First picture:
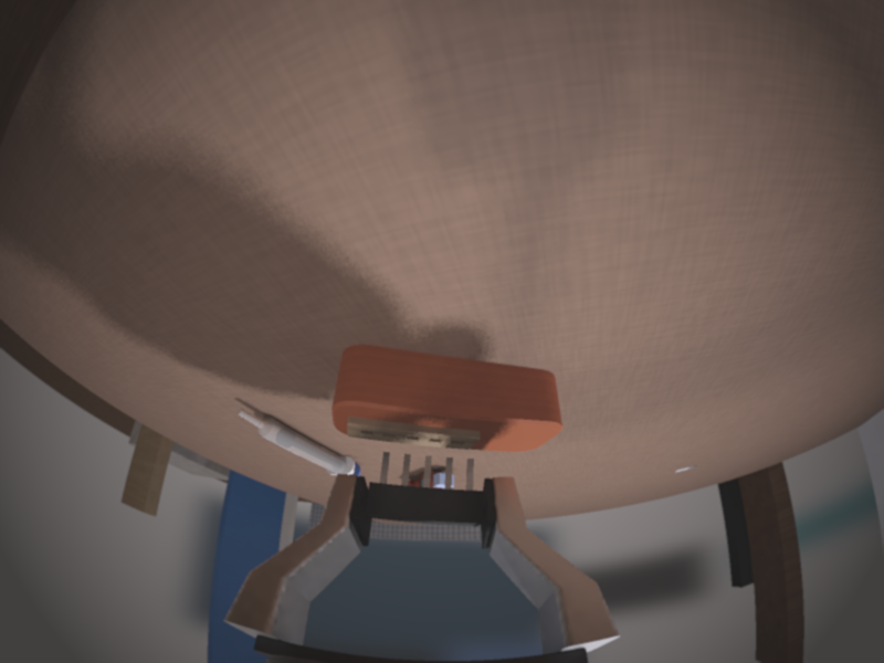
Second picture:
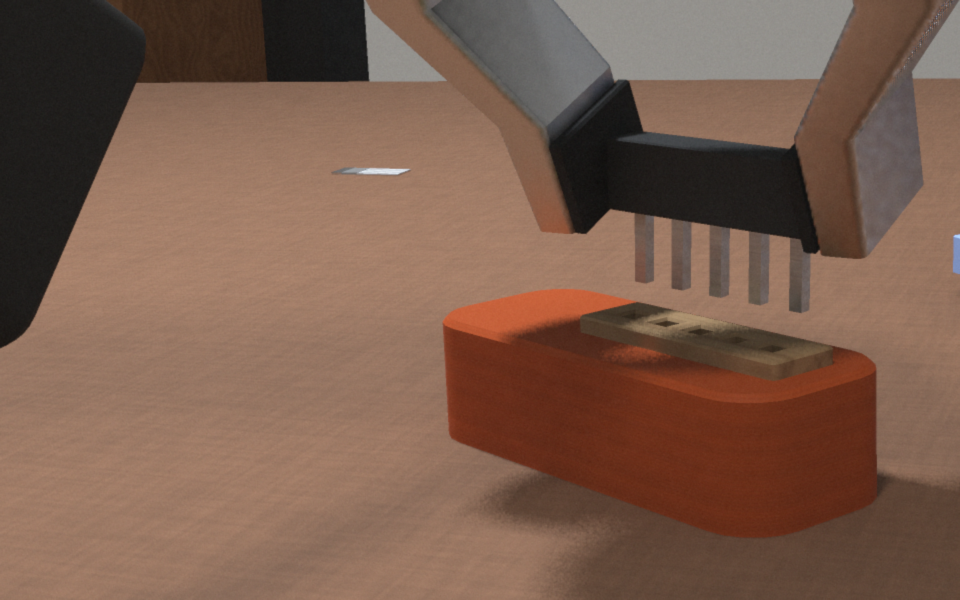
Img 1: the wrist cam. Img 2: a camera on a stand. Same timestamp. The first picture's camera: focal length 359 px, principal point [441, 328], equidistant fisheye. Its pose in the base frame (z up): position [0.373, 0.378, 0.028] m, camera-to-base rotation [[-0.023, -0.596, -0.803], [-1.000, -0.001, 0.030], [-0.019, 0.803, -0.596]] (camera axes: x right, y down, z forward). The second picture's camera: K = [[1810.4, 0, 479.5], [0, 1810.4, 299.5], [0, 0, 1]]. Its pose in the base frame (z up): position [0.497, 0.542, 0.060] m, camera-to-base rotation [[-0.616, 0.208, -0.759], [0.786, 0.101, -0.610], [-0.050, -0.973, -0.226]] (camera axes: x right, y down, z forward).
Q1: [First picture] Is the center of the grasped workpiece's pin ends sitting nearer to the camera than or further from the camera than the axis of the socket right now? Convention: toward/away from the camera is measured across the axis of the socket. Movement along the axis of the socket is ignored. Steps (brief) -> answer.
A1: The first picture: leading end at [428, 456], socket at [412, 439]
The second picture: leading end at [719, 295], socket at [700, 329]
Let g be the gap along the axis, d the offset away from the first picture's camera, and s the offset to the right in the first picture
s ≈ 6.1 mm
In the first picture it looks 6.5 mm out along the axis: 0.95 g + 0.32 d - 0.01 s = 6.5
In the second picture it looks 3.3 mm across the axis (right is positive): 0.6 d - 0.8 s = 3.3
Solving: g = 2.3 mm, d = 13.6 mm
Answer: further
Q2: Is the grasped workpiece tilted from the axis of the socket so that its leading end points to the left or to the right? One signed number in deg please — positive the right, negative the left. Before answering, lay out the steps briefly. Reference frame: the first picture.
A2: Leading end at [428, 456]
20 mm back along its center line: [424, 507]
If it were straight, that would be at [426, 507]
The difference has a component of 2.1 px to the left
At about 2.77 px/mm, that's 2.1 / 2.77 = 0.8 mm
Its tail end leans asin(0.8 / 20) = 2° that way, so its leading end points to the right
Answer: 2
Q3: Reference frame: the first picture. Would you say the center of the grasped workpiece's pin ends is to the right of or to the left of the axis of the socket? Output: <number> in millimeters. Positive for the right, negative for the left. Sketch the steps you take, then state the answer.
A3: Leading end at [428, 456], socket at [412, 439]
Gap along the axis ≈ 2.2 mm
Pushed straight in, it lands at [428, 451]
Its miss has a component of 16.8 px to the right
Scale that way ≈ 2.74 px/mm
Offset = 16.8 / 2.74 = 6.1 mm
Answer: 6.1
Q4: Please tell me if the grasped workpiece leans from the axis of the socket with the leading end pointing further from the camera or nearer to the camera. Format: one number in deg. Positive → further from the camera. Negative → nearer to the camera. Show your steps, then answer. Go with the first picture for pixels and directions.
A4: If it were straight, the grasped workpiece would be seen about 74° from end-on
It's seen about 74° from end-on
Its tail end leans 74 - 74 = 0°
Answer: 0
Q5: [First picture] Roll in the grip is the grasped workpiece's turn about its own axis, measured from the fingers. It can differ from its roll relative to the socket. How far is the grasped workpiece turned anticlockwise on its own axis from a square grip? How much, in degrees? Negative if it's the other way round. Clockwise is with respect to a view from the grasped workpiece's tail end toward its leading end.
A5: -5
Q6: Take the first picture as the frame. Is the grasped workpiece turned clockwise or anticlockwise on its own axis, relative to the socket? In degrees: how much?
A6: anticlockwise, 10°
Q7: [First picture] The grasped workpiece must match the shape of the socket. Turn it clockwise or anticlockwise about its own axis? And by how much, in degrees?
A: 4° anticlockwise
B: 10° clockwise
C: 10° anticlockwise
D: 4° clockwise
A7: B
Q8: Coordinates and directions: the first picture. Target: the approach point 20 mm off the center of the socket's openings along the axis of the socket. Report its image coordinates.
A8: [409, 495]
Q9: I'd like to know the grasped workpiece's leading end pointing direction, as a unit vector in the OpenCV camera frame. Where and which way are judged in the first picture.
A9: [0.06, -0.80, 0.60]
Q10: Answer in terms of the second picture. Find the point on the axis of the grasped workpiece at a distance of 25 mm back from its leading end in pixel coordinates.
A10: [720, 149]
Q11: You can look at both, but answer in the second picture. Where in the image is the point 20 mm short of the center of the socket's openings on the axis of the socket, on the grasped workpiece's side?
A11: [697, 208]
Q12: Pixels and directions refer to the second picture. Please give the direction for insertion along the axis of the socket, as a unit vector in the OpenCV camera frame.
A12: [0.05, 0.97, 0.23]
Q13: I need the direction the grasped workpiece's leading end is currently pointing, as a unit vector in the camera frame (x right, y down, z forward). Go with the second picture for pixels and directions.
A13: [0.02, 0.97, 0.25]
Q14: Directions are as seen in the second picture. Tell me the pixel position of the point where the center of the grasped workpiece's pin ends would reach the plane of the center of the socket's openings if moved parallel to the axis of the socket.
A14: [719, 308]
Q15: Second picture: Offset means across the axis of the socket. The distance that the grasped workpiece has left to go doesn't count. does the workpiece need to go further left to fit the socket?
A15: yes
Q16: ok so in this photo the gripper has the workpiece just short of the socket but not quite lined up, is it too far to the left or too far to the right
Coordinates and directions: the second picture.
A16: too far to the right
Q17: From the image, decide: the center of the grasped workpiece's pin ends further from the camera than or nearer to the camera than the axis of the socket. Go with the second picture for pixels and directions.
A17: further
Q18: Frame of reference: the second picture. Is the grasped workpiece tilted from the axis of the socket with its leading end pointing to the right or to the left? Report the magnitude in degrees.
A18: left, 2°
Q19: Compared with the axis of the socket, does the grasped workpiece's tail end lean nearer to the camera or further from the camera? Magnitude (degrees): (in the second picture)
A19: nearer, 1°
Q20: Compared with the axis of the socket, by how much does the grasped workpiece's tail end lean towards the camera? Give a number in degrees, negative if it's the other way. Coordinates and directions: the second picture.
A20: 1
